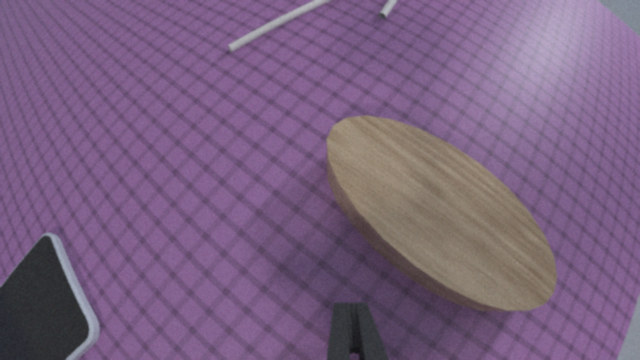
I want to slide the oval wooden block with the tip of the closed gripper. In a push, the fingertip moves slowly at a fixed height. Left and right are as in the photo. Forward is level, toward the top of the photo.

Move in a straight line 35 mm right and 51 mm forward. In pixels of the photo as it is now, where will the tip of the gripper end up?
(423, 186)

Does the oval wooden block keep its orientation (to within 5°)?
No
